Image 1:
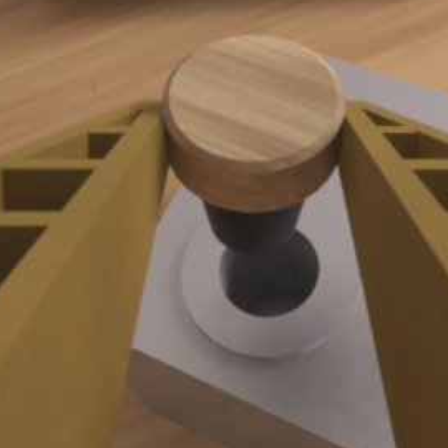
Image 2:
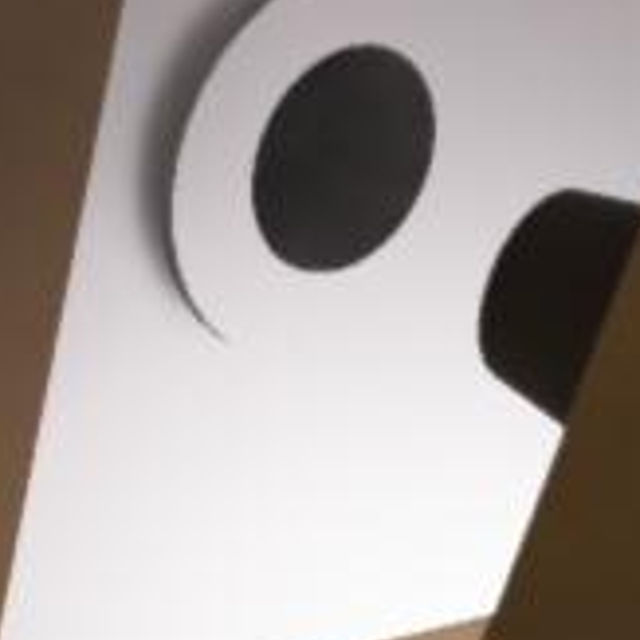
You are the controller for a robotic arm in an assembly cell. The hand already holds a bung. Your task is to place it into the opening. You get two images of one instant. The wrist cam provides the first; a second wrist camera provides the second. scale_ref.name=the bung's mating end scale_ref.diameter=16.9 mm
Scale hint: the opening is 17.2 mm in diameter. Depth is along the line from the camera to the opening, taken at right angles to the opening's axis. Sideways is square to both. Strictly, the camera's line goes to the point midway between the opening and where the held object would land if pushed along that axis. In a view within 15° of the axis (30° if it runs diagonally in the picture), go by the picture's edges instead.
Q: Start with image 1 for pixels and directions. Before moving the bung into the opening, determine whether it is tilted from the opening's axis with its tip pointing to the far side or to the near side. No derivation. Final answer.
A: near side

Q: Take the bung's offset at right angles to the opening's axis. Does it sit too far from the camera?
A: No.

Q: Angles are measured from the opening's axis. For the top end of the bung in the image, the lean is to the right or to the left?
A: right
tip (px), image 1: [253, 216]
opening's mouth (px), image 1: [268, 268]
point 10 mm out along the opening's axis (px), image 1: [262, 240]
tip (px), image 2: [542, 285]
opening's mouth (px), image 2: [346, 158]
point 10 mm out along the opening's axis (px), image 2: [436, 196]
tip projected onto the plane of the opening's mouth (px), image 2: [311, 182]
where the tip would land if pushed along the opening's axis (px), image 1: [270, 287]
